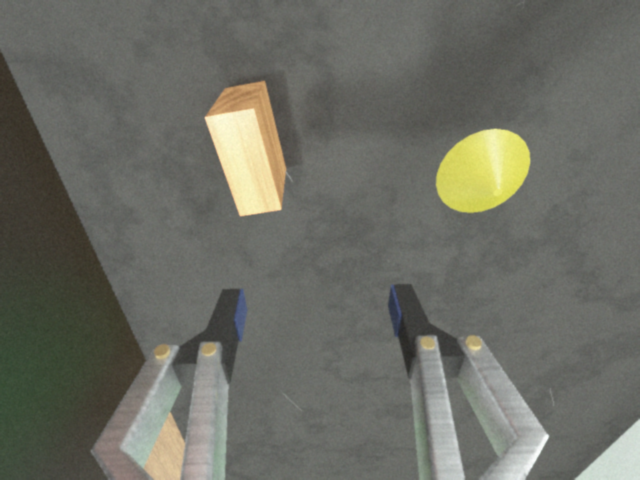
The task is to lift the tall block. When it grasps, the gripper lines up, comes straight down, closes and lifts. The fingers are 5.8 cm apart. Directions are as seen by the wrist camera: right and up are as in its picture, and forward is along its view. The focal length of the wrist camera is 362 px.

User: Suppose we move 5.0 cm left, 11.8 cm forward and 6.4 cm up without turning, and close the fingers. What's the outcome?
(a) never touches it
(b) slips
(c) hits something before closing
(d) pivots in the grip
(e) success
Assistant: e
